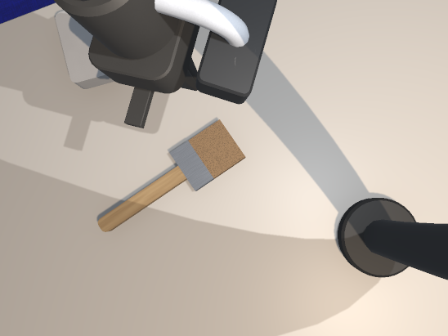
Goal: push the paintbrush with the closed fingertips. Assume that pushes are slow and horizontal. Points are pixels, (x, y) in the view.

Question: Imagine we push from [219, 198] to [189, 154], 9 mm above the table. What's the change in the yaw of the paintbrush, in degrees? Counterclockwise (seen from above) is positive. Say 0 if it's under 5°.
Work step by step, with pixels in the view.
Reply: In the view, it goes mostly up.
The center of mass is at [183, 172].
The push's line passes right of the center of mass.
Pushing up, right of the center of mass, turns it counterclockwise.
Answer: 24
